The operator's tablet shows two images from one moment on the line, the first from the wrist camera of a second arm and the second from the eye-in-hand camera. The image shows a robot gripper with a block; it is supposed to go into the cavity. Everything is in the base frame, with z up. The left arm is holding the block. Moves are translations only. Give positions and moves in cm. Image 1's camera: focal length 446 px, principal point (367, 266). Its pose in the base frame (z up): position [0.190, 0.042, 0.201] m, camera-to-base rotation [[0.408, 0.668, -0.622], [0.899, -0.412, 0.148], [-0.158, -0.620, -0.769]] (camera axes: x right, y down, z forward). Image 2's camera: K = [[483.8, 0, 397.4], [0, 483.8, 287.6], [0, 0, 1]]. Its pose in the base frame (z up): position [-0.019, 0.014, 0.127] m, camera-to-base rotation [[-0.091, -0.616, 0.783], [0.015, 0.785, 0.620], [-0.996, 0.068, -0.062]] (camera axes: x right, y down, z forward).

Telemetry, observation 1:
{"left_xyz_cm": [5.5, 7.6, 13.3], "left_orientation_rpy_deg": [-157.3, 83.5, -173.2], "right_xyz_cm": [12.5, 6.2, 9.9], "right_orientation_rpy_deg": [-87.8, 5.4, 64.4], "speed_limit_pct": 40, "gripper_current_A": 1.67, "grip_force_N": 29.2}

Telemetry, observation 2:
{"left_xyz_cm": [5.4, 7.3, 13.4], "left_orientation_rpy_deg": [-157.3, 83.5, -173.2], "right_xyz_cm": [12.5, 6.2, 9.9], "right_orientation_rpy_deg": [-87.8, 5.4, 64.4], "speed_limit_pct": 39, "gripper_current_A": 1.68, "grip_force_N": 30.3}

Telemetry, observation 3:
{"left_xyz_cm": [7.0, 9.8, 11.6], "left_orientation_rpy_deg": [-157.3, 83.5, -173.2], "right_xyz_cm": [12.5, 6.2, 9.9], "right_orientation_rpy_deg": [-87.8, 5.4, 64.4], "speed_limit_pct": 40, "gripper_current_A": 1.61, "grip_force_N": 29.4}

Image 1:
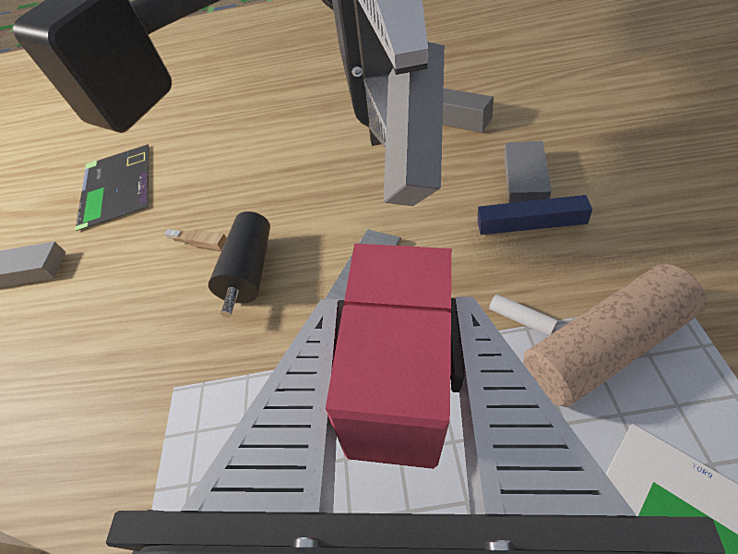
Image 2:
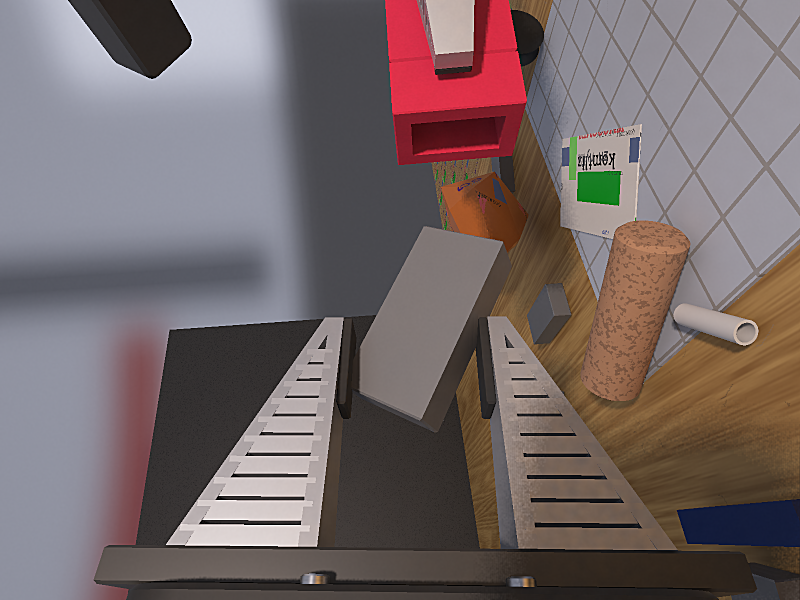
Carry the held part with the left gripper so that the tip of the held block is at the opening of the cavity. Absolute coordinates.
[10.0, 8.0, 11.5]

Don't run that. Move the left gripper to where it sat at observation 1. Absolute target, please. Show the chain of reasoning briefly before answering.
Now at [7.0, 9.8, 11.6]
Move by [-1.5, -2.2, 1.7]
x: 7.0 - 1.5 = 5.5
y: 9.8 - 2.2 = 7.6
z: 11.6 + 1.7 = 13.3
=> [5.5, 7.6, 13.3]
